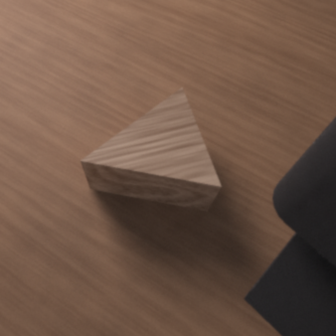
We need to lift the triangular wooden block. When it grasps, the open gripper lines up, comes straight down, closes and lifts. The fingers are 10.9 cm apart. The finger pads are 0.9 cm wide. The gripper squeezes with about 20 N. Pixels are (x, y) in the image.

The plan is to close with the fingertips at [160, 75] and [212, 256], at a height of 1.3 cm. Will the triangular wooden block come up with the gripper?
Yes
